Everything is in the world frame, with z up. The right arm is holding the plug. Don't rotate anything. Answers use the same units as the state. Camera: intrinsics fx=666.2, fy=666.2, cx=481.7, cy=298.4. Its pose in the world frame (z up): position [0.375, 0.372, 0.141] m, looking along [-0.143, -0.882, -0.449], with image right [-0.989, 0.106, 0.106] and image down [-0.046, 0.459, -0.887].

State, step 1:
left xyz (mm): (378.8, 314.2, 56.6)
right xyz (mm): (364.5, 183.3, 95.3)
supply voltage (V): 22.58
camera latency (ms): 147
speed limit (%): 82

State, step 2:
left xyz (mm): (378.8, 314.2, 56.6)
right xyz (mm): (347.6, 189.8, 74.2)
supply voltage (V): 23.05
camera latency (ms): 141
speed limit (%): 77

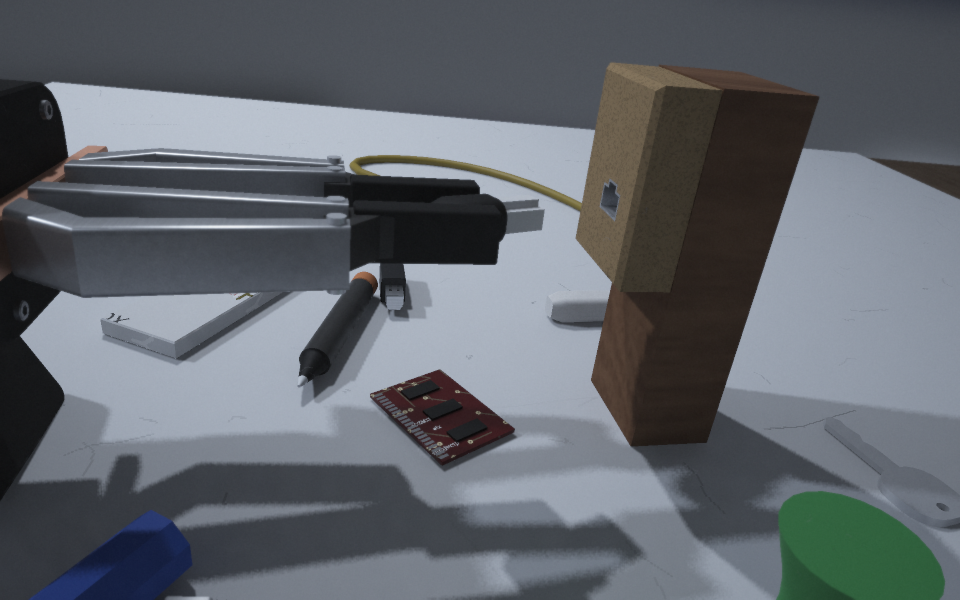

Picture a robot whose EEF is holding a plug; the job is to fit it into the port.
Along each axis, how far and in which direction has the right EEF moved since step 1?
(-16.9, 6.5, -21.1)
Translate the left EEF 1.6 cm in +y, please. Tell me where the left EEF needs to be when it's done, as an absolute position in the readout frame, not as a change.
(378.8, 330.2, 56.6)
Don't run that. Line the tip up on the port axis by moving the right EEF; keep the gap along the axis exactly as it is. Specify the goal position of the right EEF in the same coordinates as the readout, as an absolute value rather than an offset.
(347.6, 189.3, 79.2)
